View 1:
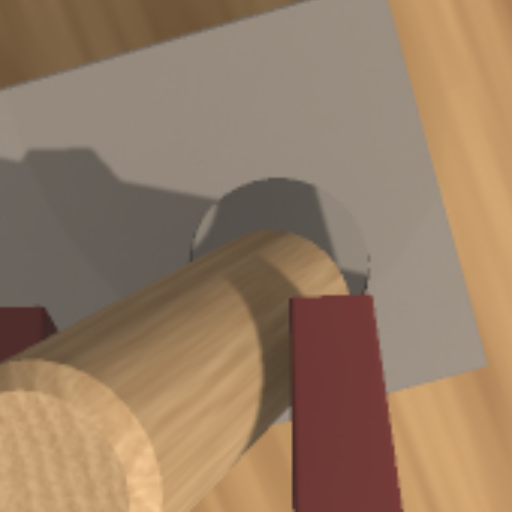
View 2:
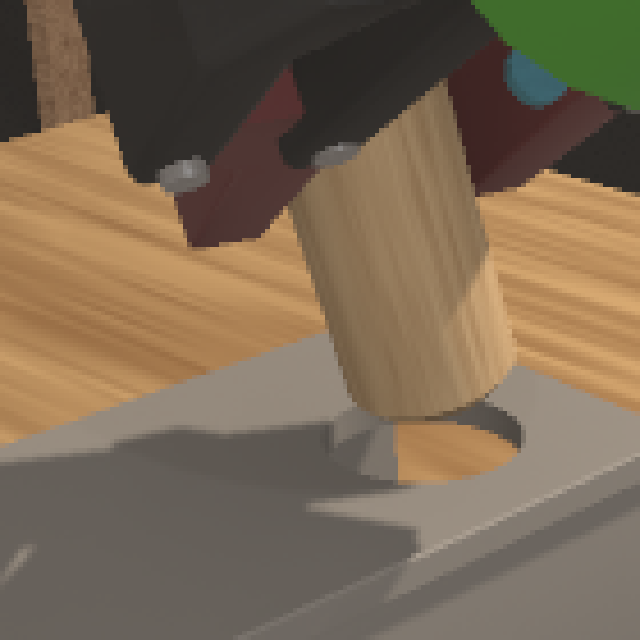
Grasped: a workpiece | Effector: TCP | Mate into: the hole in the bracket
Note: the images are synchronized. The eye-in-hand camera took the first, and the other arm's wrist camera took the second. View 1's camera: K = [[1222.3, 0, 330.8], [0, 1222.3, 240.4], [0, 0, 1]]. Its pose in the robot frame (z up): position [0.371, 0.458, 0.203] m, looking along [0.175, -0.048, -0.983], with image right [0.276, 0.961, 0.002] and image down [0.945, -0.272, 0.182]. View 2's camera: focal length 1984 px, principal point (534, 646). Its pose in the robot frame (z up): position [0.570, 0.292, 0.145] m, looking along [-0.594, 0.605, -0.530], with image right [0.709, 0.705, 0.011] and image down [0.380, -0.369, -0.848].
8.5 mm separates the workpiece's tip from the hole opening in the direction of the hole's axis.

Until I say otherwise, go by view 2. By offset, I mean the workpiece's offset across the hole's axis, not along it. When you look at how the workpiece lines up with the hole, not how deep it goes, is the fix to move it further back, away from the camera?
Yes

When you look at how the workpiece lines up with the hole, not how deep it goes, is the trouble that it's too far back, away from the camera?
No

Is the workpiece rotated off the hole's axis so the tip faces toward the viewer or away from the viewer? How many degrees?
7° away

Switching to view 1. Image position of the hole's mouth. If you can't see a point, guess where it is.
(279, 267)

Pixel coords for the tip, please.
(278, 303)

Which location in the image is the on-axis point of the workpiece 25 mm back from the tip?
(212, 353)

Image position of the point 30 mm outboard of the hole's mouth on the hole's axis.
(268, 320)

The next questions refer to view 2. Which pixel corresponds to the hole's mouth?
(423, 436)

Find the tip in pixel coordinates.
(436, 382)

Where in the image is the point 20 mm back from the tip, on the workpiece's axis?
(393, 238)

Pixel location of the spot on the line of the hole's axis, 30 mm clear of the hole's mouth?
(418, 204)

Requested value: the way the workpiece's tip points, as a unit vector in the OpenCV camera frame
[0.22, 0.75, 0.62]

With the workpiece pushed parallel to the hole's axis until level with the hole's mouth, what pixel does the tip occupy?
(437, 446)

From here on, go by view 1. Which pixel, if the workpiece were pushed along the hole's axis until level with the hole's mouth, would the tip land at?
(281, 289)

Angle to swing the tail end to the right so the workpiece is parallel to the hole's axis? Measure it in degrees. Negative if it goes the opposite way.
15

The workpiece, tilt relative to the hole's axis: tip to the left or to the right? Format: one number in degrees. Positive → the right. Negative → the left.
15
